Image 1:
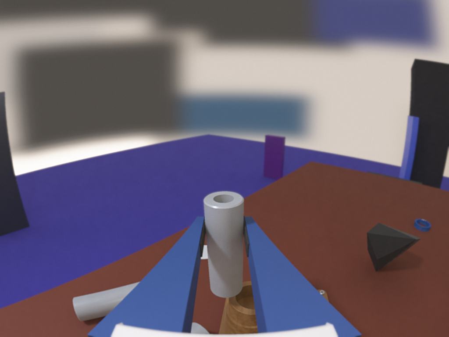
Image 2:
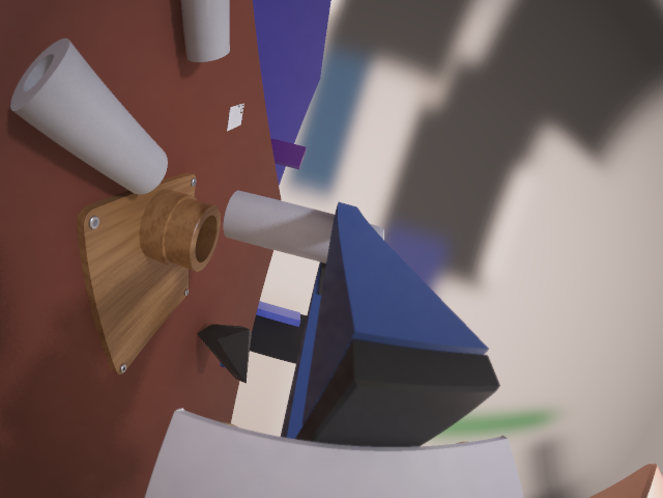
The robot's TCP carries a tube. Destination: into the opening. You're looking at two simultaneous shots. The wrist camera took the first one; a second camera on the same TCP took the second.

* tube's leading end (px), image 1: (226, 286)
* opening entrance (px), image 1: (252, 296)
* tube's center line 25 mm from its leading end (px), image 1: (225, 262)
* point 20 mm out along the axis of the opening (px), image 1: (254, 279)
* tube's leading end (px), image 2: (233, 214)
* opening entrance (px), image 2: (206, 238)
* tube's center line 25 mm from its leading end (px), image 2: (279, 225)
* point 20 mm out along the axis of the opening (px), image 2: (238, 248)
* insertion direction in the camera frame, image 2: [-0.96, -0.27, -0.06]
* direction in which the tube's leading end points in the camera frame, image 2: [-0.97, -0.25, -0.05]
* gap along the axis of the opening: 15.8 mm
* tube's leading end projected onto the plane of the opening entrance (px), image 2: (206, 206)
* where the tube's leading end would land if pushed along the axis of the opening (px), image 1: (226, 299)
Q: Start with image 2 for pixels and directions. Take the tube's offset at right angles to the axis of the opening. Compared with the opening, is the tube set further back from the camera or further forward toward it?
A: Further forward
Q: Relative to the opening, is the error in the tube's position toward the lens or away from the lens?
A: Toward the lens
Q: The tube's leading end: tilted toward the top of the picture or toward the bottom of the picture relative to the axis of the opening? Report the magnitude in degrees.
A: 1.2° down
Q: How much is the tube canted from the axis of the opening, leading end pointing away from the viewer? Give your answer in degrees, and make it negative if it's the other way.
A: +0.9
